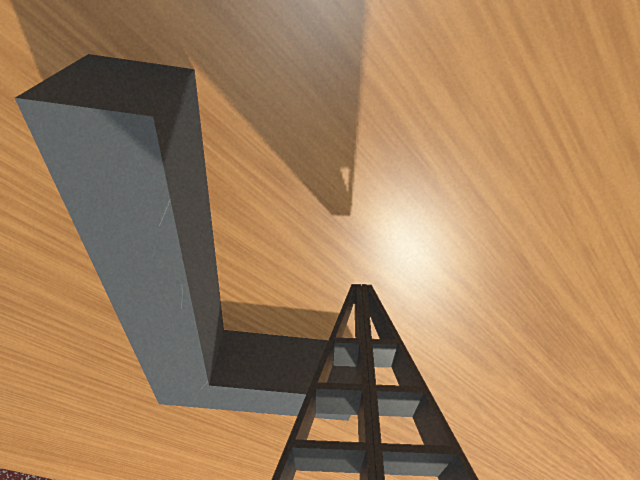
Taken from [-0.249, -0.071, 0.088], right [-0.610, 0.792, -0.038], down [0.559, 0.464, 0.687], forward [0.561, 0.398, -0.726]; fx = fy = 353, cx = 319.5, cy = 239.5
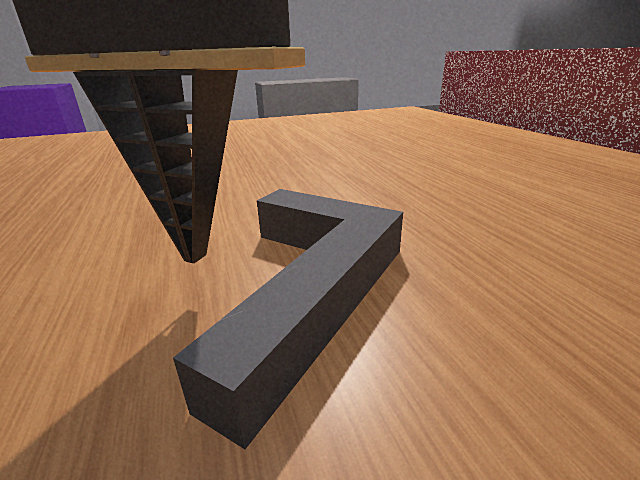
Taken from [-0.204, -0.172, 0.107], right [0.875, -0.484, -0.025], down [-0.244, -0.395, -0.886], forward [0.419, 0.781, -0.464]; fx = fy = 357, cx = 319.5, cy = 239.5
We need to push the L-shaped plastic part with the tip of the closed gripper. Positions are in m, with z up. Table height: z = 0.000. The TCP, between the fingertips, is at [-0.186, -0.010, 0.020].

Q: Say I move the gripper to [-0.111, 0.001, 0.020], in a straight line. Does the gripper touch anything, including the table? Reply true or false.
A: true
